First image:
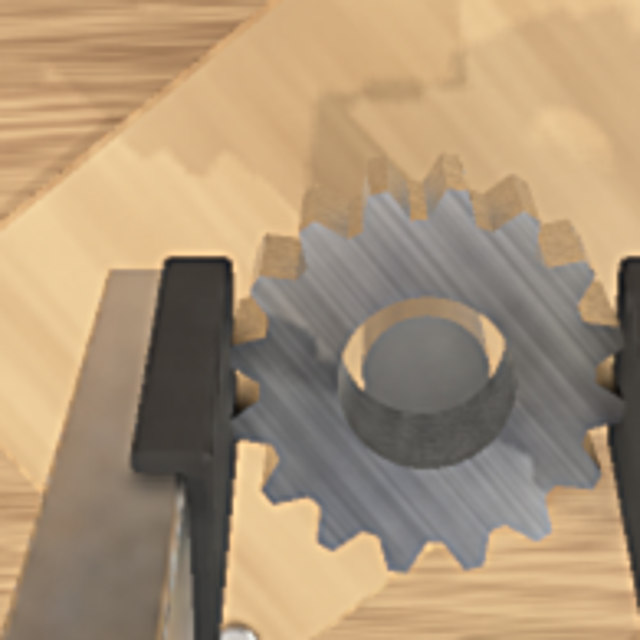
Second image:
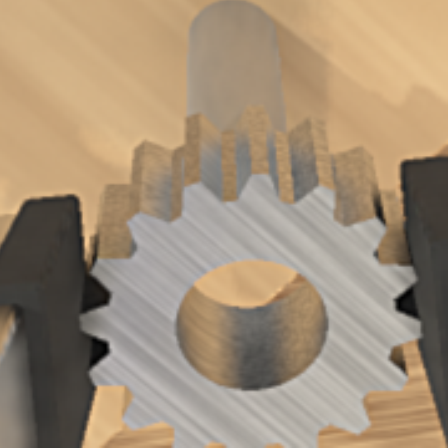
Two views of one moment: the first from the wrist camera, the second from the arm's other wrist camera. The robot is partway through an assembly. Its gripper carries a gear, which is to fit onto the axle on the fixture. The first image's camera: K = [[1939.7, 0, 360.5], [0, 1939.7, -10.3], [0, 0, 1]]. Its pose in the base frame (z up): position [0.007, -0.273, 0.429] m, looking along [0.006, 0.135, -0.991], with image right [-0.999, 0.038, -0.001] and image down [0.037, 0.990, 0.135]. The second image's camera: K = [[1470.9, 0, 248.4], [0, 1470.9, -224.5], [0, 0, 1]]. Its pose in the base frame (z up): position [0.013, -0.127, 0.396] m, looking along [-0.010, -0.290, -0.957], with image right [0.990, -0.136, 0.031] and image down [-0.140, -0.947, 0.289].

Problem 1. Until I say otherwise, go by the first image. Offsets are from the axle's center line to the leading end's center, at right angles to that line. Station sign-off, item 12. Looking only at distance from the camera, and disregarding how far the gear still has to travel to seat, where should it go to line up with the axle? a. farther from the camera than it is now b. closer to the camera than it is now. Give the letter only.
a
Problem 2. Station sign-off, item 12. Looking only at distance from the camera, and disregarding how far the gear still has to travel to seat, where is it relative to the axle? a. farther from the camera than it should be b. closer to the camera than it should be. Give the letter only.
b
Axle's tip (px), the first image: (426, 378)
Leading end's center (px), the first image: (422, 334)
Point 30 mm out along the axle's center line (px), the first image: (439, 512)
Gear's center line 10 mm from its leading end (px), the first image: (425, 371)
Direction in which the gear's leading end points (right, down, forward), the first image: [0.00, -0.14, 0.99]
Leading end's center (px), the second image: (248, 246)
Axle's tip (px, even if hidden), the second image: (239, 211)
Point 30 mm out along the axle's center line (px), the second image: (248, 412)
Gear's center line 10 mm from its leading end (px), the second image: (251, 306)
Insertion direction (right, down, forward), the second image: [-0.03, -0.29, 0.96]
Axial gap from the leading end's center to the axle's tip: 0.3 mm
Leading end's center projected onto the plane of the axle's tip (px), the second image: (248, 245)
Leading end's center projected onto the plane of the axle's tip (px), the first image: (422, 333)
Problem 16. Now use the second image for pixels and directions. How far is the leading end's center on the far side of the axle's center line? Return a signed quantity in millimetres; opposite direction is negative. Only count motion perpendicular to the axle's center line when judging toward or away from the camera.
4.2
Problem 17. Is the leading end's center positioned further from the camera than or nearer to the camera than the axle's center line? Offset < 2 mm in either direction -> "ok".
Further
